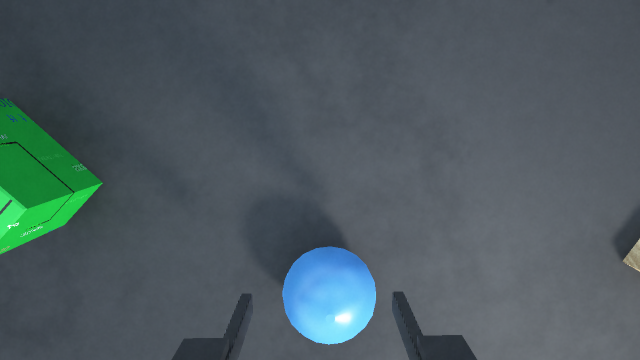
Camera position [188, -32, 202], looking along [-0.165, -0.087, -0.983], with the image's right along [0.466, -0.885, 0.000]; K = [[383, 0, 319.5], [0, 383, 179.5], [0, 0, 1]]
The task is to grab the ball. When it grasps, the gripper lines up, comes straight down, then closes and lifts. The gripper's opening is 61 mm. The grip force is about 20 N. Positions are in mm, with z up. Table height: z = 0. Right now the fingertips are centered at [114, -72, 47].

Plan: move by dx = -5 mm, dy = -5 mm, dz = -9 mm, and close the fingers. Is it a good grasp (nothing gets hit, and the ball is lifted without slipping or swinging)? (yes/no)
no

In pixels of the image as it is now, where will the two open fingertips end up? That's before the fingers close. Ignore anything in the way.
[261, 306] and [392, 305]

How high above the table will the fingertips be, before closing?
38 mm

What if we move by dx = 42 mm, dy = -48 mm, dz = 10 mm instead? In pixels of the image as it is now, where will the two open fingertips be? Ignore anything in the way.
[399, 280] and [549, 278]
